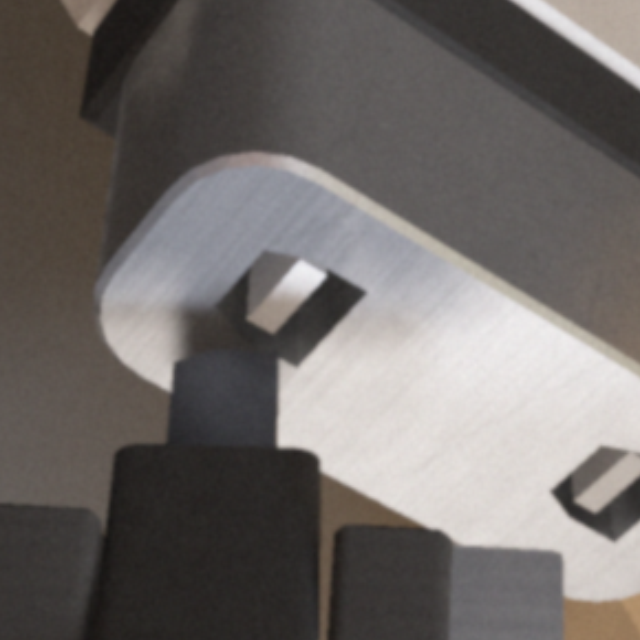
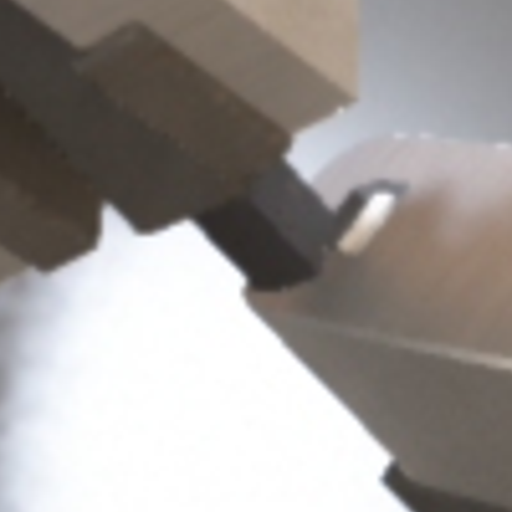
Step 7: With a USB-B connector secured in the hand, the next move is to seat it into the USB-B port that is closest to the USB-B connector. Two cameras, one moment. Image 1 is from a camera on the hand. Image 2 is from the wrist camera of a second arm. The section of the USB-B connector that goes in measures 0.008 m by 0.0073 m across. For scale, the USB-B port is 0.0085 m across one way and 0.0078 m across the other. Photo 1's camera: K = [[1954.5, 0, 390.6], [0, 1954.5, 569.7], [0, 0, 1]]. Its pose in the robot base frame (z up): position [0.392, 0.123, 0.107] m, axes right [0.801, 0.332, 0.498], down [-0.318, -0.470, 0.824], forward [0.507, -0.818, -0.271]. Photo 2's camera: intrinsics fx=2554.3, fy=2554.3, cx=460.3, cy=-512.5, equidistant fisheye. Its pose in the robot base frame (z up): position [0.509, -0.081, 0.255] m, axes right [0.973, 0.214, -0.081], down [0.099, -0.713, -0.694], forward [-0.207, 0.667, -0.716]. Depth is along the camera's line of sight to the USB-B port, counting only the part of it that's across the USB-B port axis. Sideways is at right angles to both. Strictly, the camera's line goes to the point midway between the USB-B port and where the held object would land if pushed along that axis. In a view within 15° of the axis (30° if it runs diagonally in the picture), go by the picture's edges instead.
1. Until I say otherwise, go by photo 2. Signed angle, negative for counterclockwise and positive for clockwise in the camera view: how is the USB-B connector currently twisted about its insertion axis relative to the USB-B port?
-34°
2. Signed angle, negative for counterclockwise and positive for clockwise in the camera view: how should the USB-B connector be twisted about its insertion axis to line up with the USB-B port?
34°
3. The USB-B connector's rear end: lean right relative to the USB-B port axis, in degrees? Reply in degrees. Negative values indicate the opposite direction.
0
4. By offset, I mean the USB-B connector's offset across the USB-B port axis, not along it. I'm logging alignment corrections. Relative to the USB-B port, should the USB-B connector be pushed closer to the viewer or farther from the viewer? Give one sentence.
It should be pushed farther from the viewer.
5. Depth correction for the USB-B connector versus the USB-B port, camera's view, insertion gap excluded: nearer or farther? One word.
farther
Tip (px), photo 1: (226, 391)
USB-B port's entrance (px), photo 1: (286, 305)
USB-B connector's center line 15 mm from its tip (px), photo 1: (217, 544)
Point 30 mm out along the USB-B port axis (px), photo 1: (275, 630)
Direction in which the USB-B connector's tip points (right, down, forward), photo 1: [-0.02, -0.73, 0.69]
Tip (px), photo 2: (296, 259)
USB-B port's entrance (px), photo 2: (359, 215)
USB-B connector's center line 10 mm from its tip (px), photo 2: (227, 184)
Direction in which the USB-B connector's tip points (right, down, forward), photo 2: [0.57, 0.77, 0.30]
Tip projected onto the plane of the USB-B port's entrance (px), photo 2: (311, 276)
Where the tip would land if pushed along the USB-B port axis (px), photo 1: (228, 369)
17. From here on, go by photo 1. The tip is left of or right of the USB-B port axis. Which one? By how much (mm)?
3.8 mm left
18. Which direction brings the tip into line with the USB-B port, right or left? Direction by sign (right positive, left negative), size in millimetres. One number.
+3.8
